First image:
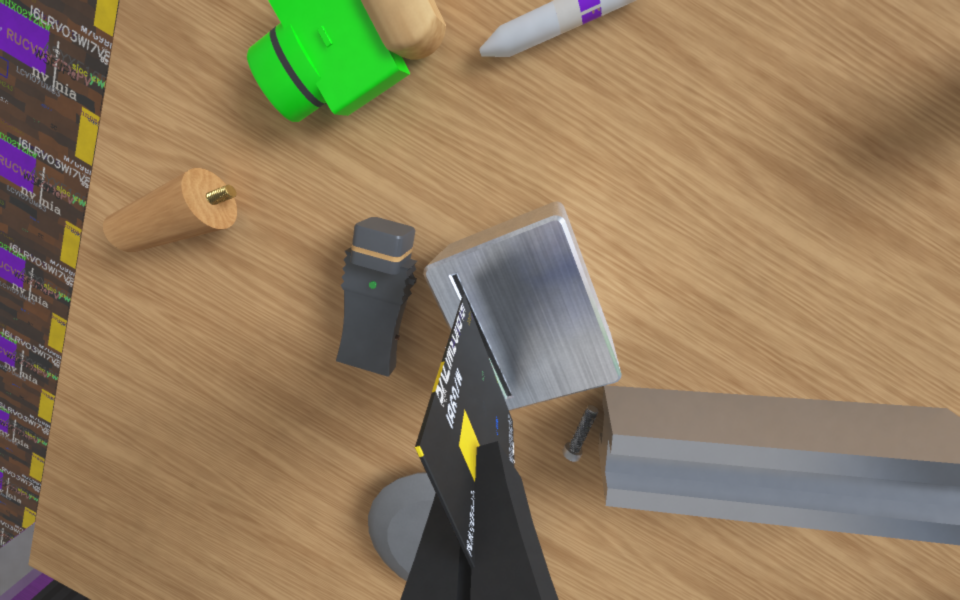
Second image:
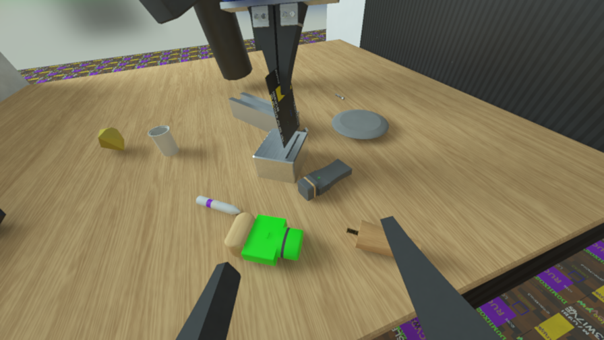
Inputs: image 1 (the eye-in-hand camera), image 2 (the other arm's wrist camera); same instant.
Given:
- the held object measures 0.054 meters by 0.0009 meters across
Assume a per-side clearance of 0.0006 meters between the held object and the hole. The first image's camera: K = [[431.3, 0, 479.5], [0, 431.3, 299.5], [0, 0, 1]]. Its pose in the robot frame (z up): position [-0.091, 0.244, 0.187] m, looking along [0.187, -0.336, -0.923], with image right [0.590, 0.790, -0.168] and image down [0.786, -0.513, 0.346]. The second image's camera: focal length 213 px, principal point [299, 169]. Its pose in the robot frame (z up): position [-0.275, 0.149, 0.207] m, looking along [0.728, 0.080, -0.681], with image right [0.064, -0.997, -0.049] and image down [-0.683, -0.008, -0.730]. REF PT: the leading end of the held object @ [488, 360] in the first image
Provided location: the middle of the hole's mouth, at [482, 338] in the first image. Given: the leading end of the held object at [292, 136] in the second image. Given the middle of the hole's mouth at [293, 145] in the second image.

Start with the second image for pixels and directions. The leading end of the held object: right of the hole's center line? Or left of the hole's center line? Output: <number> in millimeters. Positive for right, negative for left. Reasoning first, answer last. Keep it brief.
Tip at [292, 136], hole at [293, 145]
Gap along the axis ≈ 10.5 mm
Pushed straight in, it lands at [292, 142]
Its miss has a component of 0.2 px left
Scale that way ≈ 0.75 px/mm
Offset = 0.2 / 0.75 = 0.3 mm
So: -0.3
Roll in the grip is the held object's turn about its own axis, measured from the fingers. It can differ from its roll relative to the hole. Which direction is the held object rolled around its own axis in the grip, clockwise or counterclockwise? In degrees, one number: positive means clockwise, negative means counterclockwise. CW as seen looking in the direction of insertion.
3
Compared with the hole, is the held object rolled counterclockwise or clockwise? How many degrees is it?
clockwise, 4°
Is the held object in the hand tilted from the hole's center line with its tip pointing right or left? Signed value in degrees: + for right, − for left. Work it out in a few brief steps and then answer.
Tip at [292, 136]
50 mm back along its center line: [284, 100]
If it were straight, that would be at [289, 100]
The difference has a component of 5.1 px left
At about 0.86 px/mm, that's 5.1 / 0.86 = 5.9 mm
Its rear end leans asin(5.9 / 50) = 7° that way, so its tip points right
So: 7
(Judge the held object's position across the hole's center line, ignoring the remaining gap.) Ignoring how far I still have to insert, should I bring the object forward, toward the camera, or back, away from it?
I should bring it forward.
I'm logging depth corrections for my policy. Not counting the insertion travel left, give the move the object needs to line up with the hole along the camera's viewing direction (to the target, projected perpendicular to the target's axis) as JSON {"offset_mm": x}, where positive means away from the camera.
{"offset_mm": -5.4}
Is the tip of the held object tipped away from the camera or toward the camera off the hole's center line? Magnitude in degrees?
toward, 3°
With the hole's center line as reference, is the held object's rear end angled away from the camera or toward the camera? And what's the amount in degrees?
away, 3°
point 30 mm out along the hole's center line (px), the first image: [467, 378]
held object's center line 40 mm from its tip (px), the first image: [484, 422]
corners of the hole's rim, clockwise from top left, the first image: [451, 277], [456, 275], [511, 395], [506, 397]
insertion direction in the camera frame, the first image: [0.17, -0.35, 0.92]
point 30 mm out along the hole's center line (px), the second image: [291, 125]
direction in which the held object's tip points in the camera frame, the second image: [0.17, 0.74, 0.65]
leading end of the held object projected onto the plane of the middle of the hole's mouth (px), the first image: [492, 347]
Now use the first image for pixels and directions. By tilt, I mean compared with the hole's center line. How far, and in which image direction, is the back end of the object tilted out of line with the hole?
6° to the right
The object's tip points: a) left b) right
a
